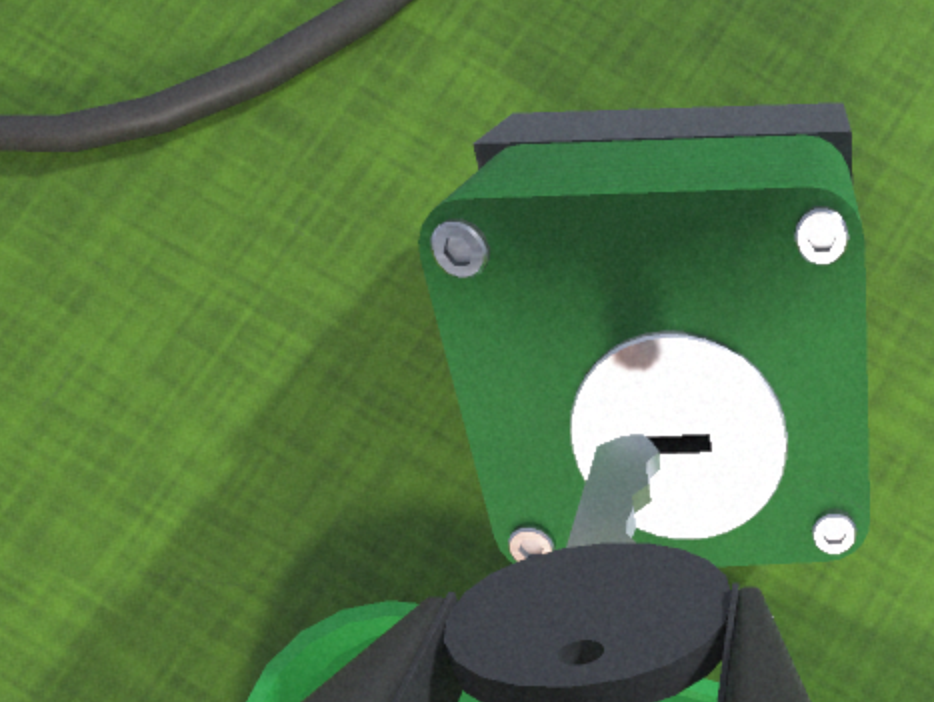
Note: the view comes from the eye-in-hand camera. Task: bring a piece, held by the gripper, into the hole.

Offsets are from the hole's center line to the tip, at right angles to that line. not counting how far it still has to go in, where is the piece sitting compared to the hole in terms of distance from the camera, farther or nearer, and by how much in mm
nearer, 4.4 mm

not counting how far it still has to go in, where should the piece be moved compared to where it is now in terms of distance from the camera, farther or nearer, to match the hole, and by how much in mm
farther, 4.4 mm

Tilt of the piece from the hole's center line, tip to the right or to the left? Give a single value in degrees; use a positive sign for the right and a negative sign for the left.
-1

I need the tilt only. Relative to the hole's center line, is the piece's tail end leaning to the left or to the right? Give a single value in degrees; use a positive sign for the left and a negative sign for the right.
-1

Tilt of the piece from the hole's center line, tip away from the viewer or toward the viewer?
away

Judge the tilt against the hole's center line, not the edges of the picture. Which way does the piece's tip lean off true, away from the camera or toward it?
Away
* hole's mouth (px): [679, 444]
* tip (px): [634, 442]
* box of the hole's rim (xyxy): [646, 433, 712, 455]
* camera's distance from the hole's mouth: 15.4 cm
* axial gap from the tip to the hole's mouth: 13.6 mm
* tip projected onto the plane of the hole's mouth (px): [645, 402]
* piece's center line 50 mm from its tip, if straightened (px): [570, 670]
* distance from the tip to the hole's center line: 7.3 mm
